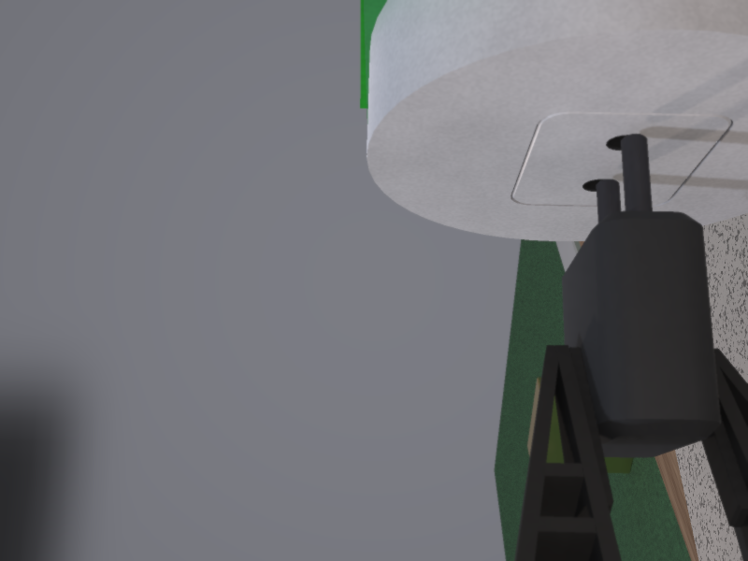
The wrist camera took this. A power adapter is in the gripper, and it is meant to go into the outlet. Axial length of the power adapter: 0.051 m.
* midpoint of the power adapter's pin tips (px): (619, 161)
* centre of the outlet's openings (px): (610, 165)
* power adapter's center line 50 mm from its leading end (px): (637, 438)
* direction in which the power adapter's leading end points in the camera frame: [0.03, -0.96, 0.29]
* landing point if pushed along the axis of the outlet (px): (619, 154)

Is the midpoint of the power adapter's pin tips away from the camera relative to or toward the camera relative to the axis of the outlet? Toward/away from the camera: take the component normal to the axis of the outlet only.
toward

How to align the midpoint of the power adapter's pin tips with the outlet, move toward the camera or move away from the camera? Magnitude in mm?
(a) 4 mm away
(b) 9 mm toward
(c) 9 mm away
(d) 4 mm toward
a
